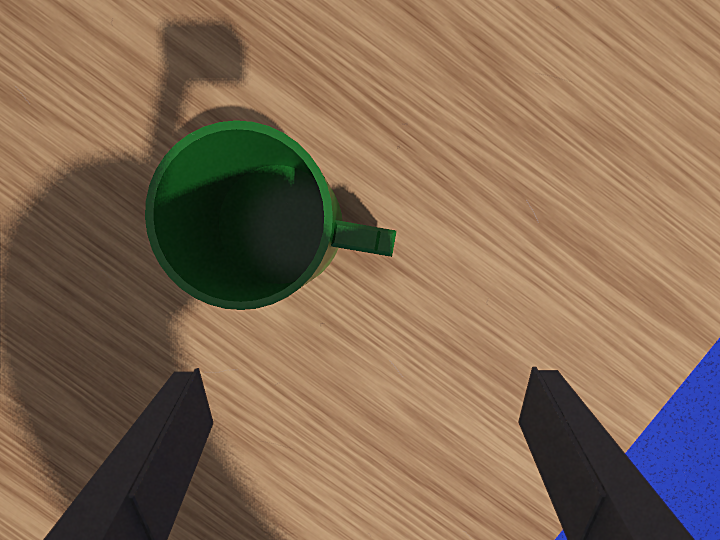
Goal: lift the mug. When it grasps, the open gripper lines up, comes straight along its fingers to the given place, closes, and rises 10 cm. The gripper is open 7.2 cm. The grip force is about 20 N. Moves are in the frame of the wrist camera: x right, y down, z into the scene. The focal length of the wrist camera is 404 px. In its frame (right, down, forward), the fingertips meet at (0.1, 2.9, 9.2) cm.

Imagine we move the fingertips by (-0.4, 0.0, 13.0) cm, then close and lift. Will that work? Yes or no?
No
